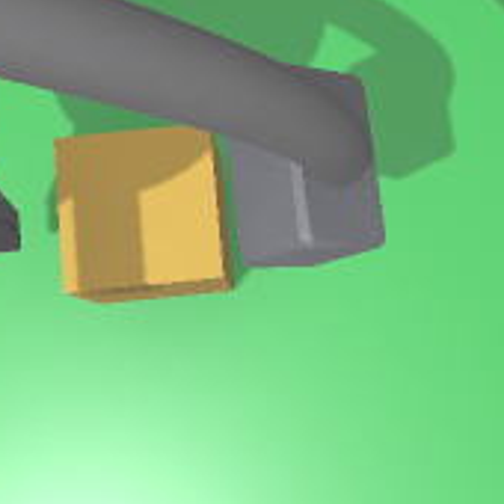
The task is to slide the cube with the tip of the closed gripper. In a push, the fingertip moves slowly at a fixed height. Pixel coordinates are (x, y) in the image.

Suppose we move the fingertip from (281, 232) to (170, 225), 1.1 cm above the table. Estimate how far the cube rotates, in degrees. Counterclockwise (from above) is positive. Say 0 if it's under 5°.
0

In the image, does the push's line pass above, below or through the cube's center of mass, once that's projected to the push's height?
Through it

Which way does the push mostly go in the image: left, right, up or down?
left
